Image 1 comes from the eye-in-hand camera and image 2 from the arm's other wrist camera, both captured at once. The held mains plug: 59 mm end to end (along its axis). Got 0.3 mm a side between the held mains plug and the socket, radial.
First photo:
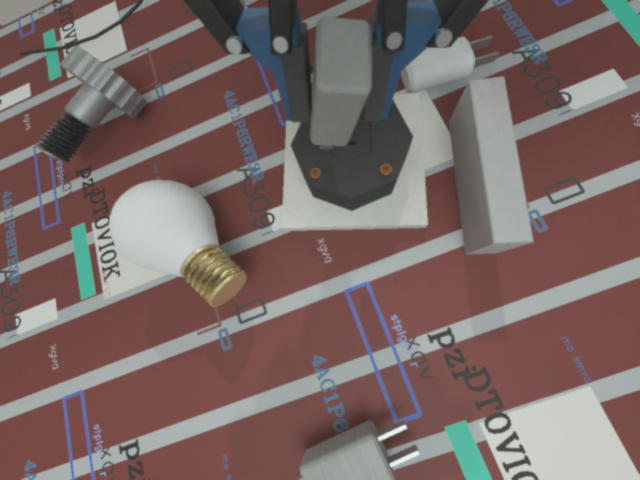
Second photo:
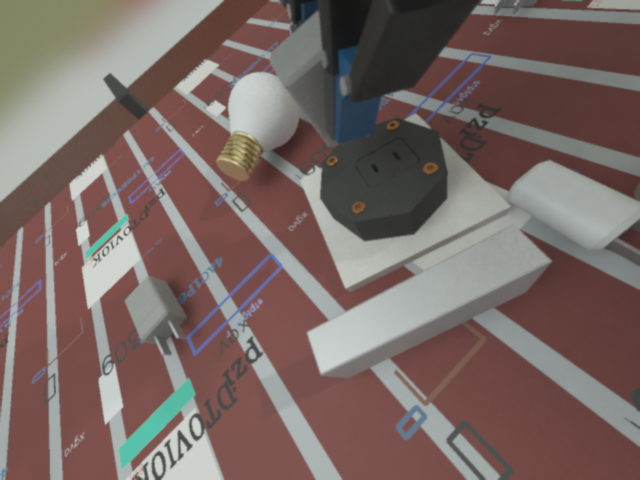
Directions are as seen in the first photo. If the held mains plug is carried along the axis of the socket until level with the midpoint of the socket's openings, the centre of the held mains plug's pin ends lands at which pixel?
[328, 148]
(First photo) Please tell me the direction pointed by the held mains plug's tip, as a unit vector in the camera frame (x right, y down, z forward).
[-0.08, 0.06, 0.99]
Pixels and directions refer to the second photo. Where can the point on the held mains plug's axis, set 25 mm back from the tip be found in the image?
[339, 110]
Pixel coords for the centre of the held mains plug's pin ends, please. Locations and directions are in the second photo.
[355, 140]
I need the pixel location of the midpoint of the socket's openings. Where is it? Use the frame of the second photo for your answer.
[385, 162]
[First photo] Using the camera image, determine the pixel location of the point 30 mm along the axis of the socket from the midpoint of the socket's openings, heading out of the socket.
[347, 96]
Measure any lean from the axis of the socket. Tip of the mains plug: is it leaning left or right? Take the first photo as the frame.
Left.
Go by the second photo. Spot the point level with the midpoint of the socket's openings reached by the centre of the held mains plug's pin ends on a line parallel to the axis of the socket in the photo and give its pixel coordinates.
[361, 156]
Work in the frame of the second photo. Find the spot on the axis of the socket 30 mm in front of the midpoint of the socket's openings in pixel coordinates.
[373, 115]
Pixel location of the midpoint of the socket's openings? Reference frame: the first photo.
[350, 133]
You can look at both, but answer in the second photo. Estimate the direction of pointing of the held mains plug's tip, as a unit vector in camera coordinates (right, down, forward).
[0.40, 0.19, 0.90]
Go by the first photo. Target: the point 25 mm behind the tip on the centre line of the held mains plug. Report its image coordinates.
[331, 111]
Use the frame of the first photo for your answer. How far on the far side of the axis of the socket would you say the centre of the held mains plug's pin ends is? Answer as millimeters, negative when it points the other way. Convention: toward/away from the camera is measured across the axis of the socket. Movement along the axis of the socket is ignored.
-7
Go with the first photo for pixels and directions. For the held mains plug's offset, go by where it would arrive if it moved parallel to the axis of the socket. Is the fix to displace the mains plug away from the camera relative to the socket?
Yes
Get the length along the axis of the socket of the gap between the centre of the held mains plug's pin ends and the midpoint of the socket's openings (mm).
12
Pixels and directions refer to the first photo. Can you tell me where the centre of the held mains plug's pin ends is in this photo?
[326, 136]
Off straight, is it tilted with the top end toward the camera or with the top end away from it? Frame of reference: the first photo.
Top toward
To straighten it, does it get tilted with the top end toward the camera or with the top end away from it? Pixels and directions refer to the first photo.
Top away
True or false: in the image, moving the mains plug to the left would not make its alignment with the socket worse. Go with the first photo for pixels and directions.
False
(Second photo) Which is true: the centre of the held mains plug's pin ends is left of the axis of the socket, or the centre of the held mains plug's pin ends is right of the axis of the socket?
Left
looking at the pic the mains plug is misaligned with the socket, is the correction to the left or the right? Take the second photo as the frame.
to the right
